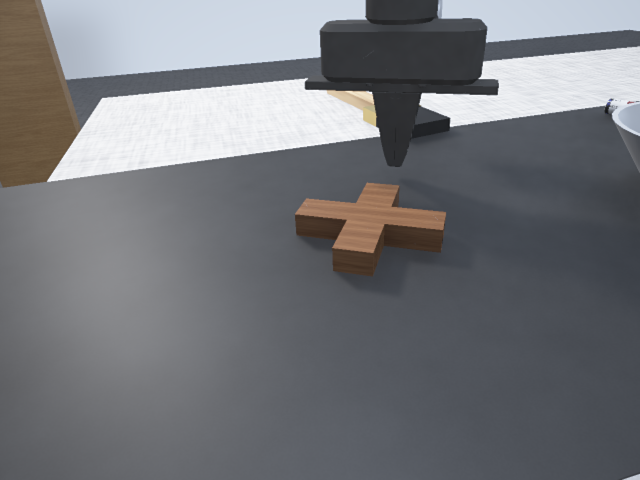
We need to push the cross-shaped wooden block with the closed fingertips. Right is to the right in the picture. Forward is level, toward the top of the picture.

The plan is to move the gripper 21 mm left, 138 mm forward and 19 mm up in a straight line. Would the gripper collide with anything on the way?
No.
